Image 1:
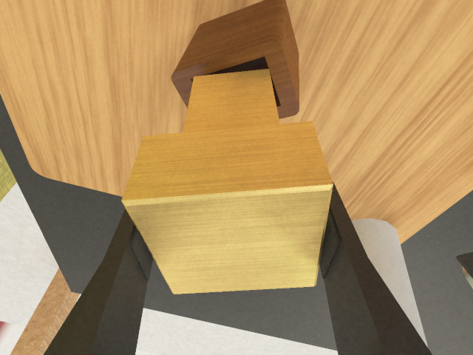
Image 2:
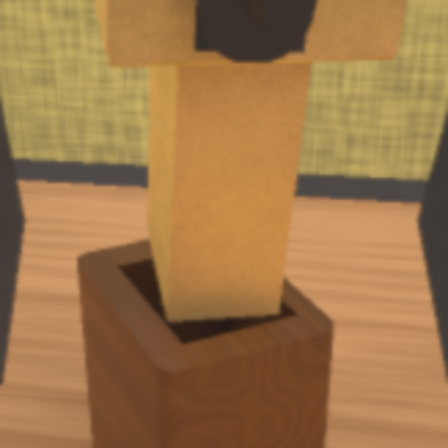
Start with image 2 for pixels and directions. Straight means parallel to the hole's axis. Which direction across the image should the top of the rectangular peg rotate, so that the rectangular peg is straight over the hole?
Left
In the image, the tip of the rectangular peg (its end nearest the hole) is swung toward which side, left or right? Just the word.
left
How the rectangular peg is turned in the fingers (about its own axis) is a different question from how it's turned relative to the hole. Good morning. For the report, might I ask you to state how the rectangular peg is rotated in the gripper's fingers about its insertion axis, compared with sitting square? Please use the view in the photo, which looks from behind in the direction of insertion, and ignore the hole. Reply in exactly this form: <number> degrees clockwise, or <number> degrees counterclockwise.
6 degrees counterclockwise
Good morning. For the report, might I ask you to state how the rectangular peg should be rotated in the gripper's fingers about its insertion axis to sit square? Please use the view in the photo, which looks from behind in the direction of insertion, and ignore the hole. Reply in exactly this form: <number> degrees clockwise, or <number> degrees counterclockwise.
6 degrees clockwise
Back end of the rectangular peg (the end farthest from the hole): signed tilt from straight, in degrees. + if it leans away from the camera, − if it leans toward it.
-8°
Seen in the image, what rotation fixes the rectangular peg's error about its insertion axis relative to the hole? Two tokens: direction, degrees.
anticlockwise 15
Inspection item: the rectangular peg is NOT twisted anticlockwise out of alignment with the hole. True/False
True
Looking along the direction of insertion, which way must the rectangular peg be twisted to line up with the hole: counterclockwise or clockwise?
counterclockwise
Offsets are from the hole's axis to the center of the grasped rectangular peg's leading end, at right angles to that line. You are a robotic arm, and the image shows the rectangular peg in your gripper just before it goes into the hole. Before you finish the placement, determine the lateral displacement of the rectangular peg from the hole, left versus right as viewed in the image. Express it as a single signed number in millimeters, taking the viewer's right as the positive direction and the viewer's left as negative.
+1.5 mm
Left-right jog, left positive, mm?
1.5 mm
